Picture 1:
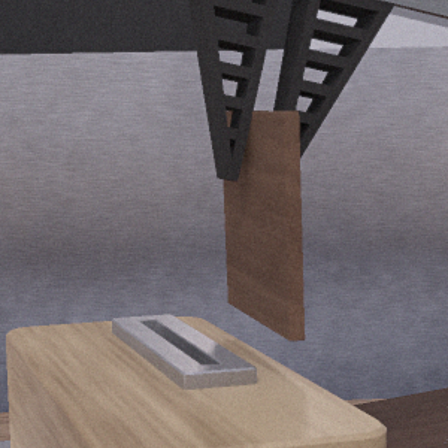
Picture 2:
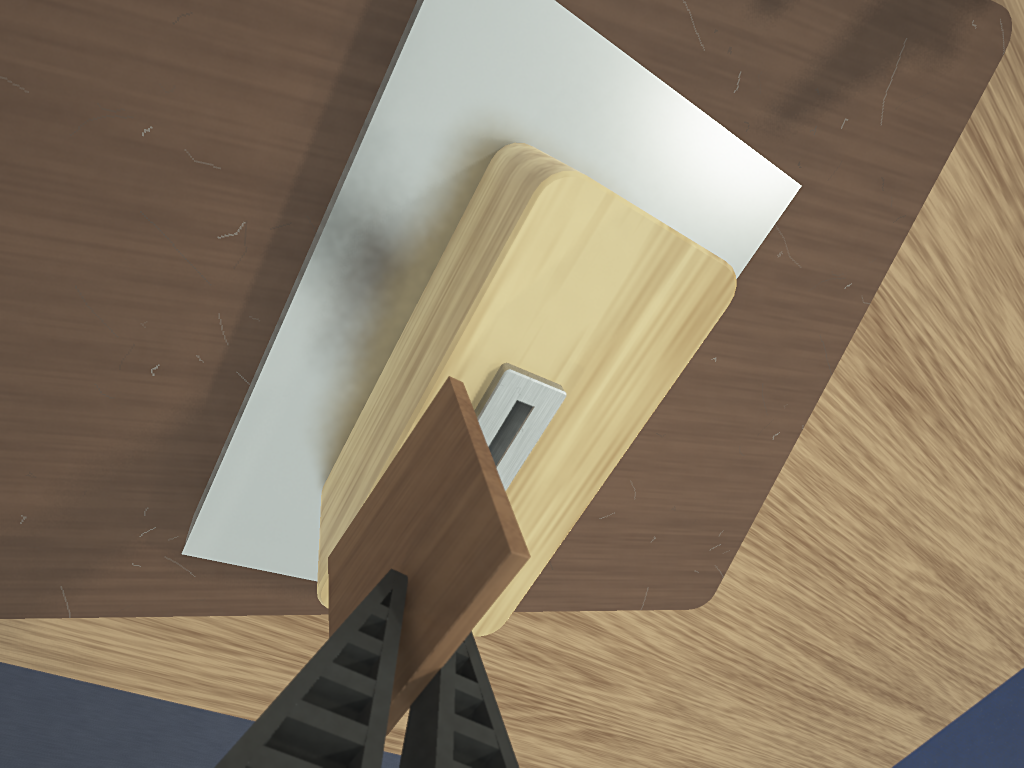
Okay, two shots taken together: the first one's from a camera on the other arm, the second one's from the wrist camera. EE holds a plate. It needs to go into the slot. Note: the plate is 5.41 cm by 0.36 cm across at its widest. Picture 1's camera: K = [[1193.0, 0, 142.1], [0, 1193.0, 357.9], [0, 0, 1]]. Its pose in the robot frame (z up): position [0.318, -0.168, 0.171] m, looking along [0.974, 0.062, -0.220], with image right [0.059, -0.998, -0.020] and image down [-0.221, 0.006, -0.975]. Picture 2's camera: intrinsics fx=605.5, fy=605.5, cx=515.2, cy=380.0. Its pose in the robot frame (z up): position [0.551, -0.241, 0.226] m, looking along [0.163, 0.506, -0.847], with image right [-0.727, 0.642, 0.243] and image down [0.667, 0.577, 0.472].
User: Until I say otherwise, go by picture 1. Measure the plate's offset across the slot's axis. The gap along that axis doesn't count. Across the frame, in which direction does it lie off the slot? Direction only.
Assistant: right
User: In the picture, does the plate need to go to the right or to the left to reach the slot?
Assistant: It needs to go to the left.
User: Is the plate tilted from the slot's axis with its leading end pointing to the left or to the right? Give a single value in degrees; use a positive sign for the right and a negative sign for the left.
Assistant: 2
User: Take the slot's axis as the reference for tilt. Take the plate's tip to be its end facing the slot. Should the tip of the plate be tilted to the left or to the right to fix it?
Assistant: The tip should be tilted to the left.
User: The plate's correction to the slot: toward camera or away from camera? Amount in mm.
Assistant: Toward camera, 5.0 mm.
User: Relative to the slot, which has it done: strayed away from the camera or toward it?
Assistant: away
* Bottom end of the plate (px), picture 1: (263, 320)
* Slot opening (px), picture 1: (176, 340)
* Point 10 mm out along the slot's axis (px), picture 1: (176, 299)
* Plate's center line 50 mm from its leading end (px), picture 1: (255, 112)
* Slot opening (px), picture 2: (469, 494)
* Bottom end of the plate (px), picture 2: (392, 473)
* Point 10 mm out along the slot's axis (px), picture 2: (477, 522)
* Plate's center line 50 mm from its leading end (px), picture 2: (423, 676)
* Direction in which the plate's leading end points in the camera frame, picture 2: [-0.26, -0.49, 0.83]
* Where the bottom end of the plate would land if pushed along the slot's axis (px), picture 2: (390, 464)
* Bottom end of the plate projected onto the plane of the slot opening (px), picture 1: (263, 335)
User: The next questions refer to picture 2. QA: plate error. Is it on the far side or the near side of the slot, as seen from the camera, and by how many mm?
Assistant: Near side, 14.0 mm
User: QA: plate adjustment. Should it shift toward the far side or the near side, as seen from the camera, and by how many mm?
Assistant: Far side, 14.0 mm
